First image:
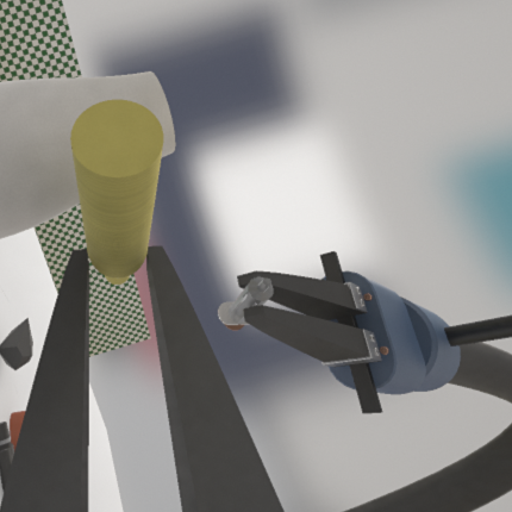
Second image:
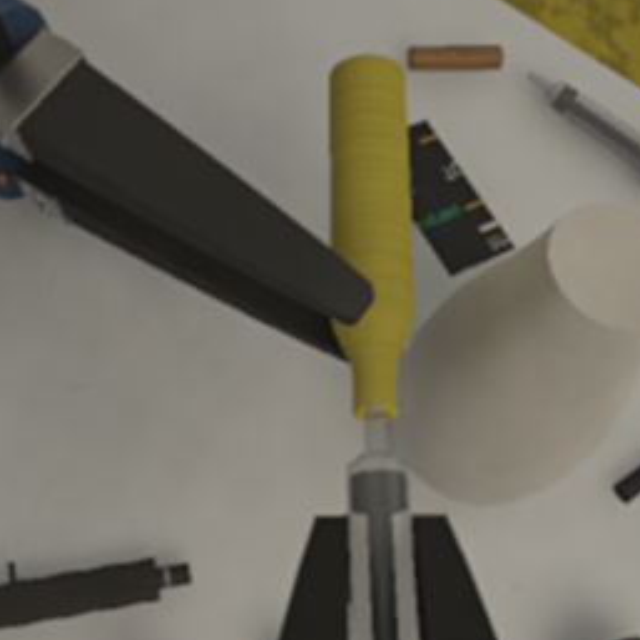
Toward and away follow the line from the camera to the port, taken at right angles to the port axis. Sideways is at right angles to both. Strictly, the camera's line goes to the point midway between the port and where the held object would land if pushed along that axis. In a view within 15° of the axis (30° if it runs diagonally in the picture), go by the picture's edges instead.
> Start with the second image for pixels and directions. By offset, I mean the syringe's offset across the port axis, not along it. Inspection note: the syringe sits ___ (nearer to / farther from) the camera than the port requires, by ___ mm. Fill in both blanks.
Nearer to, 71 mm

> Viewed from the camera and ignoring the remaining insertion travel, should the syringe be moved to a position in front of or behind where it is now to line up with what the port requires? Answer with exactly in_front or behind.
behind

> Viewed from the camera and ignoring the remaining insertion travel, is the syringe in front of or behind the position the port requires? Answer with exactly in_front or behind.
in_front
